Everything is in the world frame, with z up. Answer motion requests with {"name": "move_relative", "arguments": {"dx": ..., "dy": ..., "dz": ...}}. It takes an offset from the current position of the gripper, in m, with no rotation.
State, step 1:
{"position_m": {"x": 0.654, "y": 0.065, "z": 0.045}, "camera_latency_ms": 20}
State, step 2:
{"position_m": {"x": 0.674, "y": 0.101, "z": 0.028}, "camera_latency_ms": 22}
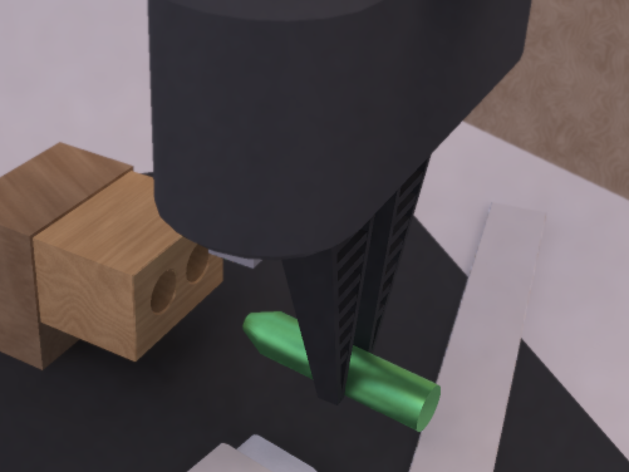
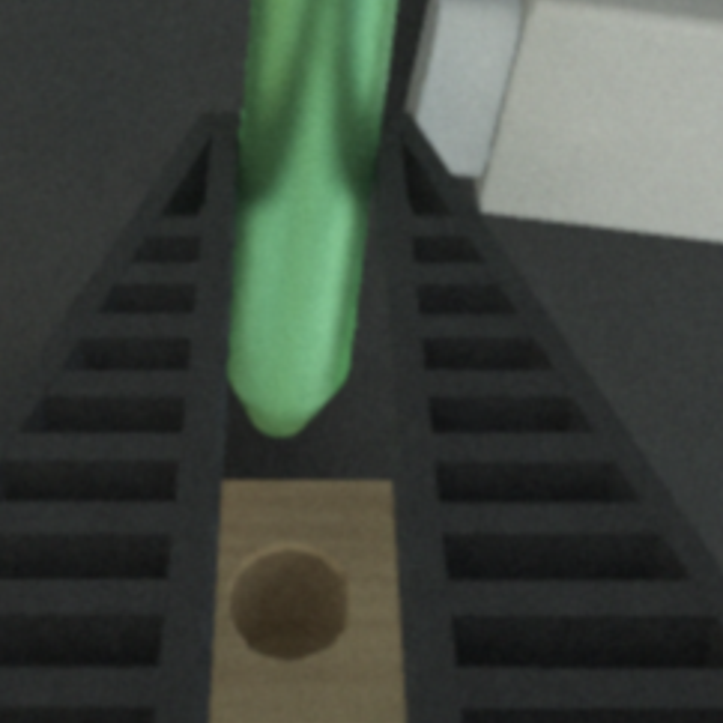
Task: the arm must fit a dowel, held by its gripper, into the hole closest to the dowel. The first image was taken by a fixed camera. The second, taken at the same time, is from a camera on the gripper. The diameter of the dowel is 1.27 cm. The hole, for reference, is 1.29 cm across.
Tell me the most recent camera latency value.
22 ms
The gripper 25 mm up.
{"name": "move_relative", "arguments": {"dx": 0.000, "dy": 0.000, "dz": 0.025}}
